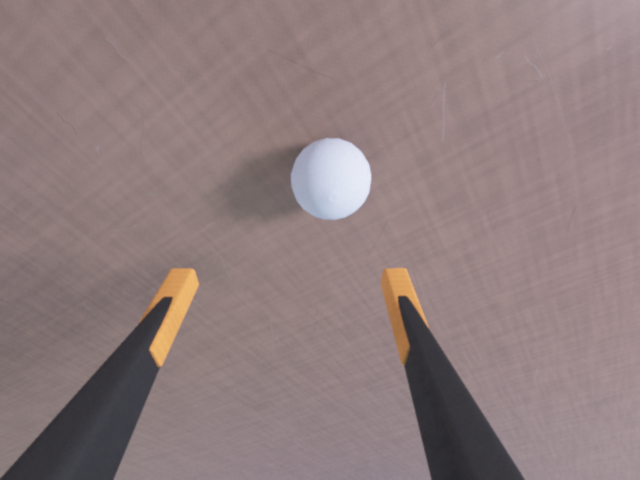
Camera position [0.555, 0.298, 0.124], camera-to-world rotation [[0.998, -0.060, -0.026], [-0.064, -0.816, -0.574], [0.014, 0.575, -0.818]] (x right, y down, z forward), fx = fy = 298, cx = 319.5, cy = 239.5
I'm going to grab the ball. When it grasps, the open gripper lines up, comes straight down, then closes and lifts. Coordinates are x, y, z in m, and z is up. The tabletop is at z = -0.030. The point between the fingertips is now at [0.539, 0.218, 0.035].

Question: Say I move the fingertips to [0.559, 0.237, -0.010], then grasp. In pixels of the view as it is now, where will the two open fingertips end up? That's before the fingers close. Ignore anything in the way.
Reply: [257, 183] and [408, 183]

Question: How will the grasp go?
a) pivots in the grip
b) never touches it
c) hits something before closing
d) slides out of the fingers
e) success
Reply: e

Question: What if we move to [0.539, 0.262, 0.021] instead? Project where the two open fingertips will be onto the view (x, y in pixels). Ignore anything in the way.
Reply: [172, 157] and [381, 158]

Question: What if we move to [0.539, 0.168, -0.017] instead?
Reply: [247, 280] and [362, 280]

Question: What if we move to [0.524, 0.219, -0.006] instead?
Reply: [192, 222] and [336, 223]

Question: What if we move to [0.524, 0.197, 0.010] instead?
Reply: [195, 277] and [339, 277]
